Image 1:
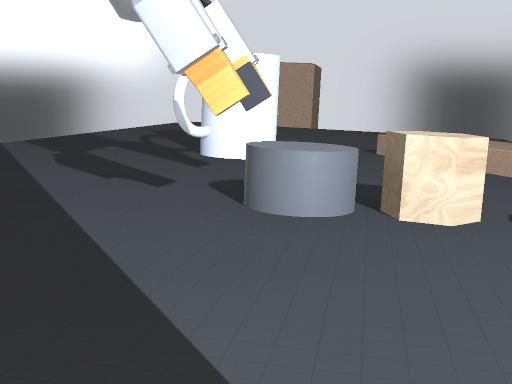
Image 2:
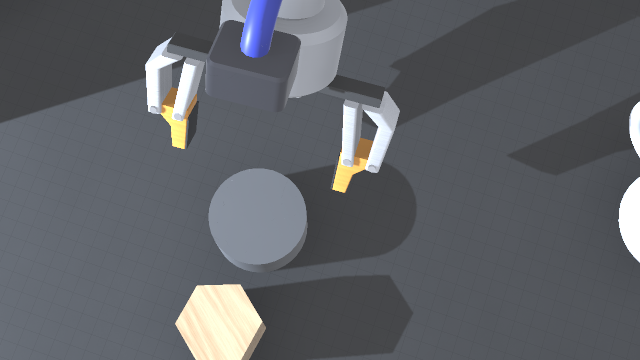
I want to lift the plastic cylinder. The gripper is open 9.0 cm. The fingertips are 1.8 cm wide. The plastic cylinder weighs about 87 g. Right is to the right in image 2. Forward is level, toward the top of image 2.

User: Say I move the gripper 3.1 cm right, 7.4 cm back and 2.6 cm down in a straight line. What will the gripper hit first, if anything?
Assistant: The plastic cylinder
